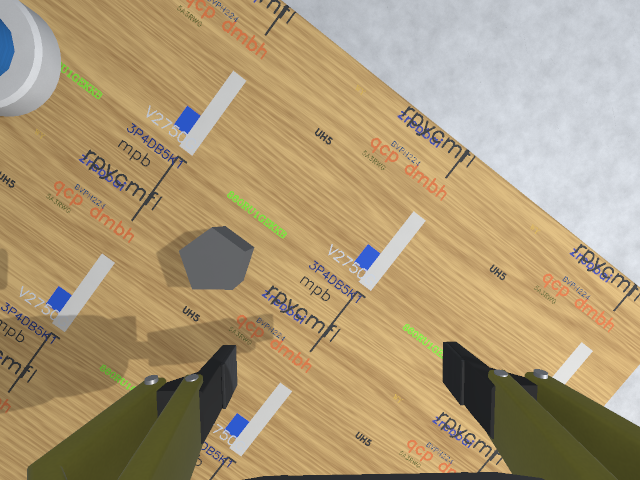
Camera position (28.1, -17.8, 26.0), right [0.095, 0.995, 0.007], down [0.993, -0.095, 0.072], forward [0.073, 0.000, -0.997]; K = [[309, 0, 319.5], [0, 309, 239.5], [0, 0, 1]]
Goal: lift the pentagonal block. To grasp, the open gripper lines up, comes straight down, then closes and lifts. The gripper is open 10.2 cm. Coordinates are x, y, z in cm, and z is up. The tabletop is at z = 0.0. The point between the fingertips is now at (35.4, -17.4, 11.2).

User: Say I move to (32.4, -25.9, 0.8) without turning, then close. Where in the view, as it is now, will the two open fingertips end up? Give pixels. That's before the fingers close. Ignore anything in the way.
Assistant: (163, 279) and (286, 277)

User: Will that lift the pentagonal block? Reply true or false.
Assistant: true

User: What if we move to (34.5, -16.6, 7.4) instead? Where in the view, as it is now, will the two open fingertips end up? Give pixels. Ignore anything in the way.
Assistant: (264, 320) and (429, 317)

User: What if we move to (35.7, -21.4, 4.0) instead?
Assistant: (208, 327) and (348, 325)

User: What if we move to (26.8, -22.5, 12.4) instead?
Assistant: (92, 198) and (326, 196)

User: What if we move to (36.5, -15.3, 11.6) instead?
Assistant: (280, 386) and (489, 383)

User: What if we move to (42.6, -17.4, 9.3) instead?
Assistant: (259, 469) and (437, 466)

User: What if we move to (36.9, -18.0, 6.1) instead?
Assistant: (250, 351) and (404, 349)

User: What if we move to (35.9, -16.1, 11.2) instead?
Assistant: (265, 370) and (470, 367)

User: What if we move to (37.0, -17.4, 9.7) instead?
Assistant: (247, 380) and (433, 377)
